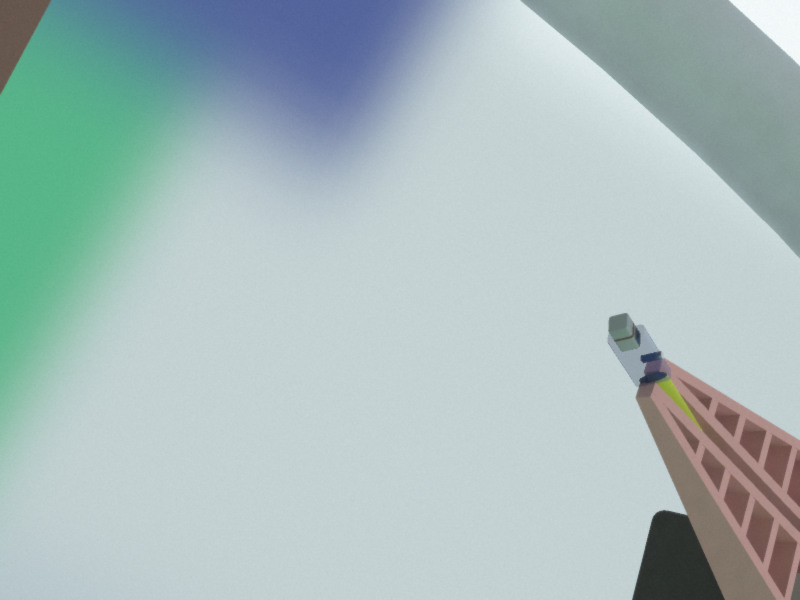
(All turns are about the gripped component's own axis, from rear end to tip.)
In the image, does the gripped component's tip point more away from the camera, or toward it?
Toward

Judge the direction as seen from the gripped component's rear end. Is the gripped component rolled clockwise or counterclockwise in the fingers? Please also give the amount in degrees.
Clockwise, 15°

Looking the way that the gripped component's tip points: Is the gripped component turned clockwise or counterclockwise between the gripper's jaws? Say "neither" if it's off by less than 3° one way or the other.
Clockwise

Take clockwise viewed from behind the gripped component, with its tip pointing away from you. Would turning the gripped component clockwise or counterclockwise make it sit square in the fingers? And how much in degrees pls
Counterclockwise, 15°
